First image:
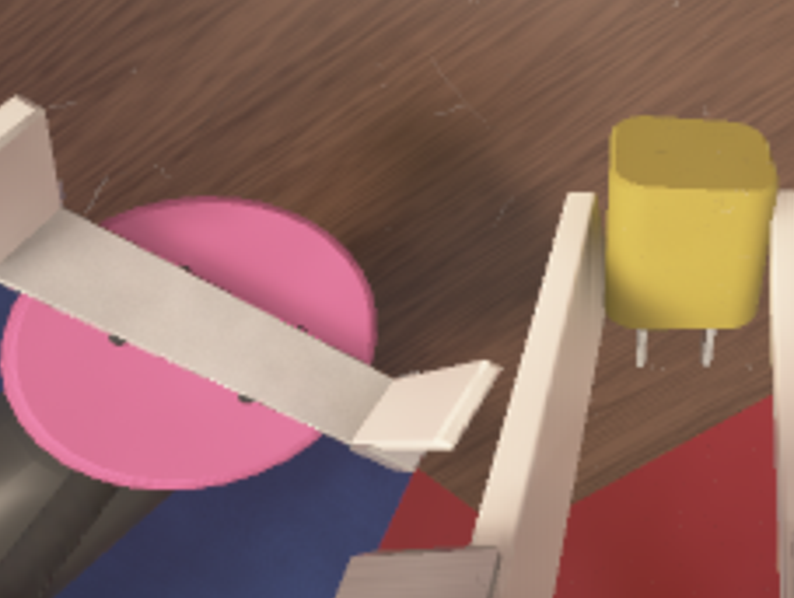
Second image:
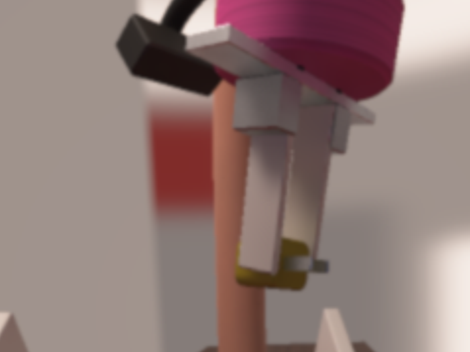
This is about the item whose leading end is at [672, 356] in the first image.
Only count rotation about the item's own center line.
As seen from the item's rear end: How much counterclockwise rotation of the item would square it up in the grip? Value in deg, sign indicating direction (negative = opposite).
-7

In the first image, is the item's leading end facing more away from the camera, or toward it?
away
